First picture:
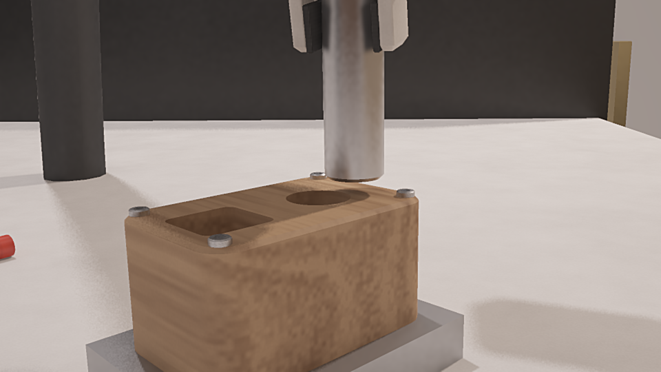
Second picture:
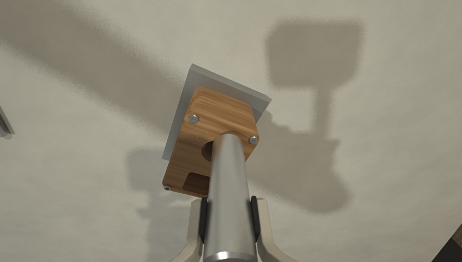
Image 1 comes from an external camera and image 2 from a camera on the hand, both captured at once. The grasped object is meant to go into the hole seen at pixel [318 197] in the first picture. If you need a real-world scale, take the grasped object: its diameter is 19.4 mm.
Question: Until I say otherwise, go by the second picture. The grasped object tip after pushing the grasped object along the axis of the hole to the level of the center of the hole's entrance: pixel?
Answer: [227, 140]

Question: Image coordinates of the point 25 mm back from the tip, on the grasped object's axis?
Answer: [228, 174]

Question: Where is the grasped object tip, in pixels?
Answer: [227, 144]

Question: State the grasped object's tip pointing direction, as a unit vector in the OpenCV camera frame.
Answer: [-0.03, -0.57, 0.82]

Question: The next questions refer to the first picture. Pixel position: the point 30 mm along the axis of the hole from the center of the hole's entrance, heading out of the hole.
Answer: [316, 102]

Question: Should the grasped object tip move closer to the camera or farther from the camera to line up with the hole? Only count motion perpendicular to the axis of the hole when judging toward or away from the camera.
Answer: closer

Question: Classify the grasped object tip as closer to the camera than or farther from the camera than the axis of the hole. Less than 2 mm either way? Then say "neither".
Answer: farther

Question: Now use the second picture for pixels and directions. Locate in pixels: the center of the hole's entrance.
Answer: [216, 152]

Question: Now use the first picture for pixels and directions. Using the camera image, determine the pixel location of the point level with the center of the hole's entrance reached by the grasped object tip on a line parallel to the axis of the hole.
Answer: [354, 192]

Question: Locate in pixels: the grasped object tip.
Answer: [354, 177]

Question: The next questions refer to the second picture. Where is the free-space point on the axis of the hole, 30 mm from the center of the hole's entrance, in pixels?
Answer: [213, 187]

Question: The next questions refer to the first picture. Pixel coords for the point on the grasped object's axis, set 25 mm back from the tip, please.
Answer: [353, 100]

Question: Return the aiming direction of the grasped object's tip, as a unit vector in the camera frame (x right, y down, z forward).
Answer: [0.01, 0.98, 0.20]

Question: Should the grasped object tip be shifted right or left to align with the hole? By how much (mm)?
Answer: 11.7 mm left

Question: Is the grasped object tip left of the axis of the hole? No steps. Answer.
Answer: no
